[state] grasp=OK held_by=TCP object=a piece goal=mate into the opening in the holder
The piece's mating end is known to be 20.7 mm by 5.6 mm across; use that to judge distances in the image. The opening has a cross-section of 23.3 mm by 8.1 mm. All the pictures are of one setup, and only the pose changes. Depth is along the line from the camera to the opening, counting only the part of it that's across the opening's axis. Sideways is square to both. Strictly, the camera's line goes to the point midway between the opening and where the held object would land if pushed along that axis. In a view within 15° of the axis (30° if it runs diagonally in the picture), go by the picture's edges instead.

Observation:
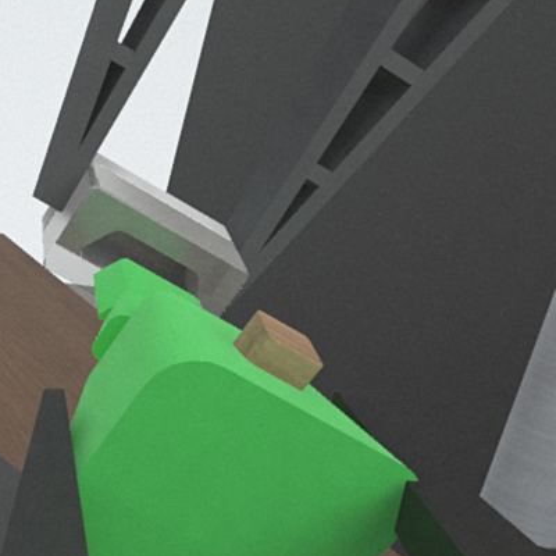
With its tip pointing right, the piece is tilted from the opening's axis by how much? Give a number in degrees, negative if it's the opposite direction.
0
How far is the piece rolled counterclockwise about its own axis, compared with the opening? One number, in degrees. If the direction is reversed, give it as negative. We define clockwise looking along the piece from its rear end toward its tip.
0
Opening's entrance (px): (146, 270)
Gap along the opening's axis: 6.8 mm

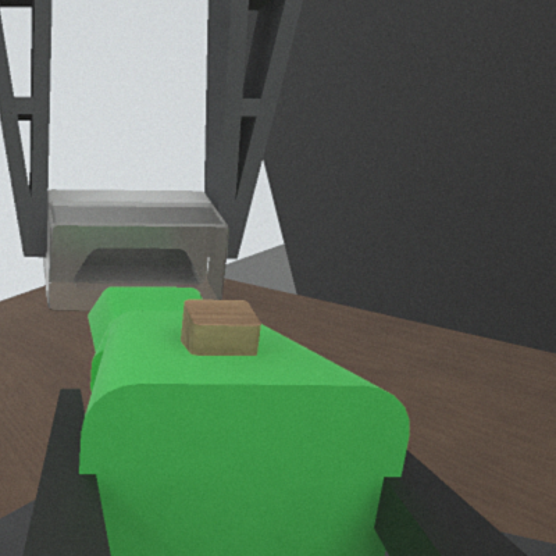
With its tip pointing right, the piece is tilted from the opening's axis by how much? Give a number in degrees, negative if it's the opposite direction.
0
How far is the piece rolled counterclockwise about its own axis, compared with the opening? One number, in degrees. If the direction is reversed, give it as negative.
0
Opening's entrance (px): (137, 269)
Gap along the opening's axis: 16.1 mm

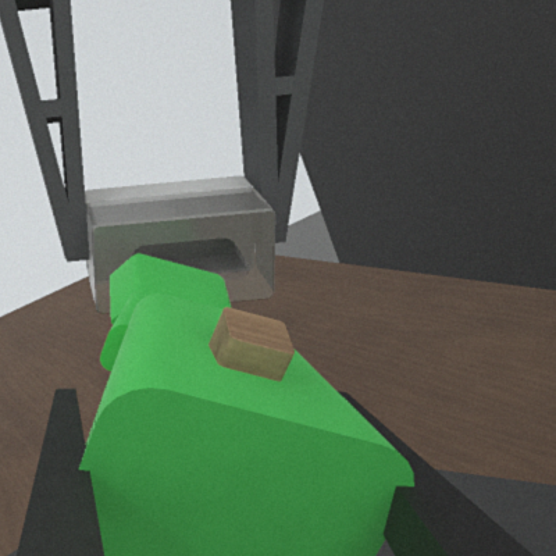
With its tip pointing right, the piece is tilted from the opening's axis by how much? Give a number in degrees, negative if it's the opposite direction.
7
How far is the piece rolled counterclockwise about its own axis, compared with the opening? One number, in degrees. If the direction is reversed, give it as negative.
-20
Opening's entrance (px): (184, 263)
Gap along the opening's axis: 12.7 mm
